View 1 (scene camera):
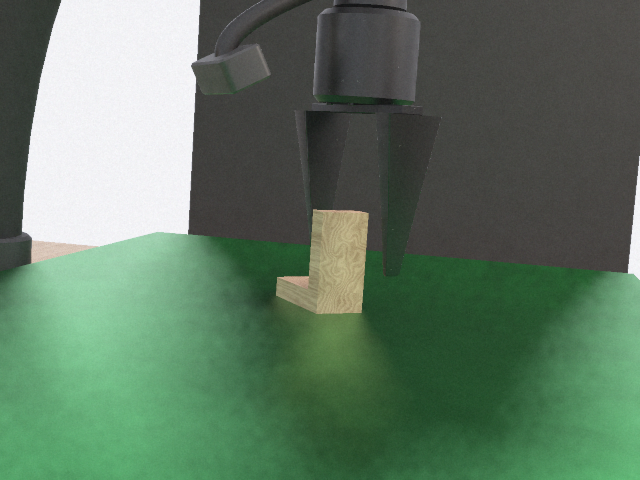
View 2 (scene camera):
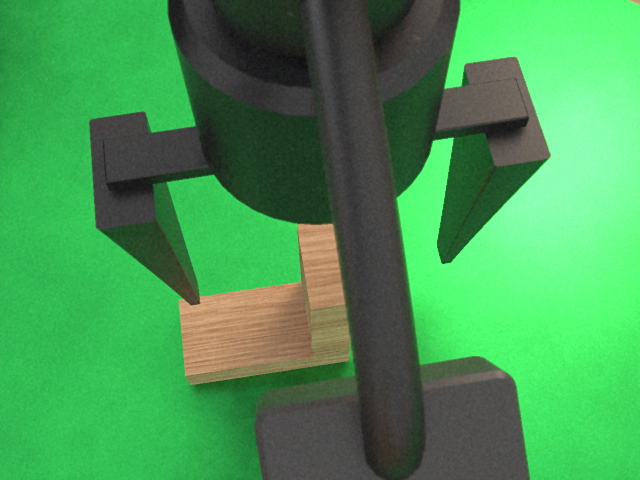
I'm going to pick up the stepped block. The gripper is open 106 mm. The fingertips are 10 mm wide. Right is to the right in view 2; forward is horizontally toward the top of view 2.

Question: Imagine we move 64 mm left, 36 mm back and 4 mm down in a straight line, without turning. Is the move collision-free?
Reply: No.
